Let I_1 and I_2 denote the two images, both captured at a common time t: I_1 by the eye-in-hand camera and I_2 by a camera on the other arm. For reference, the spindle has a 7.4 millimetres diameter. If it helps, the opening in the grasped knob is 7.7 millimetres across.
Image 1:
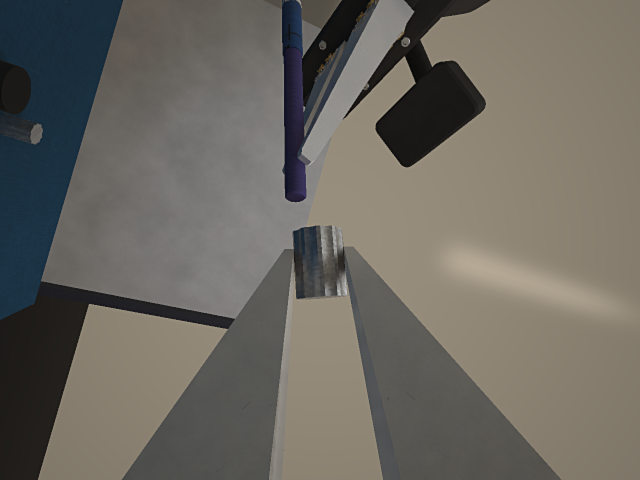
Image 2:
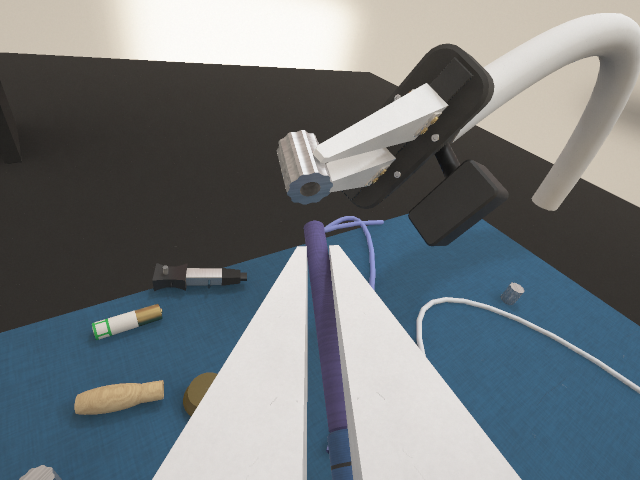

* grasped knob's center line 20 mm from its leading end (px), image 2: [299, 151]
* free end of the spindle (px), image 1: [295, 197]
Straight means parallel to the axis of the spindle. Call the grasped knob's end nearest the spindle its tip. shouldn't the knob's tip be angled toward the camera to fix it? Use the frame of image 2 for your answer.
yes
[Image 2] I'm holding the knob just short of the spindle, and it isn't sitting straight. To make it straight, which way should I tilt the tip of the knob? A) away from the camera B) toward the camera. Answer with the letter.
B
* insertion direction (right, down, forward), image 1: [-0.05, -0.93, 0.36]
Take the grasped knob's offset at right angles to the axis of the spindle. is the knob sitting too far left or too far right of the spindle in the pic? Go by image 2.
too far right
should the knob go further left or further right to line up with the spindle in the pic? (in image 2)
further left
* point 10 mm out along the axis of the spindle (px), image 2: [310, 207]
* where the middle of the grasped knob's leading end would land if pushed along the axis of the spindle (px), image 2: [313, 210]
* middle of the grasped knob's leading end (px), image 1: [317, 231]
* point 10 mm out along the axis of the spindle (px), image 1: [296, 224]
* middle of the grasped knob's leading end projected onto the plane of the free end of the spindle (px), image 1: [315, 203]
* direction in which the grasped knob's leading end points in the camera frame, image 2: [0.24, 0.82, -0.51]
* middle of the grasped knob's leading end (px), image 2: [310, 189]
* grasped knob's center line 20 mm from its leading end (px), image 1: [321, 290]
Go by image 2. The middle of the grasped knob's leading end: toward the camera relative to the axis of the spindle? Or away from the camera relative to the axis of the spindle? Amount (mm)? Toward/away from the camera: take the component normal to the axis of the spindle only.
toward, 8.3 mm
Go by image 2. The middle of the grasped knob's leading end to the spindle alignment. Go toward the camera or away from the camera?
away
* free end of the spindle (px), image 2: [313, 226]
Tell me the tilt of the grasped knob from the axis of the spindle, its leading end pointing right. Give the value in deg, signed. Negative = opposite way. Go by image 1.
-2
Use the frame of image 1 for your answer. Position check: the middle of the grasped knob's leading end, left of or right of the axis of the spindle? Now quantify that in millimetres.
right, 7.0 mm
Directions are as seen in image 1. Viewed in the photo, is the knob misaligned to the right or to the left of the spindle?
Right
